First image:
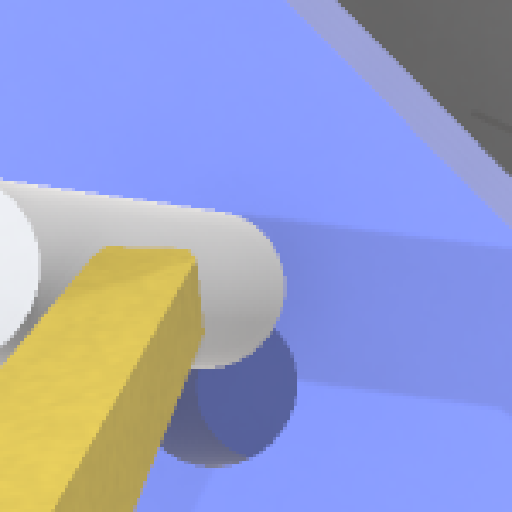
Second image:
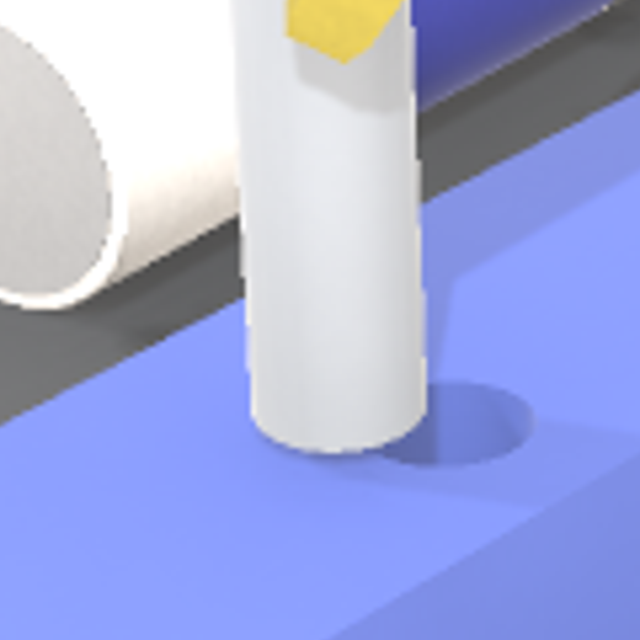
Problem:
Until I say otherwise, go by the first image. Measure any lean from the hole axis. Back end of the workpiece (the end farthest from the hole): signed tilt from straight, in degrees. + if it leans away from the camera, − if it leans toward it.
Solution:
3.8°

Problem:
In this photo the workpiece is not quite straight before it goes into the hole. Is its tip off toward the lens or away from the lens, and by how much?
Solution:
Toward the lens, 3.8°

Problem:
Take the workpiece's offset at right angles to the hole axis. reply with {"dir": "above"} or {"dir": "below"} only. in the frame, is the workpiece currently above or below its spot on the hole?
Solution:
{"dir": "above"}

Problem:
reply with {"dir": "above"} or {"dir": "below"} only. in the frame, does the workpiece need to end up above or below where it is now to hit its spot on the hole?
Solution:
{"dir": "below"}

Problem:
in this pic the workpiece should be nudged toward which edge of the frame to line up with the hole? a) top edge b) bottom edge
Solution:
b
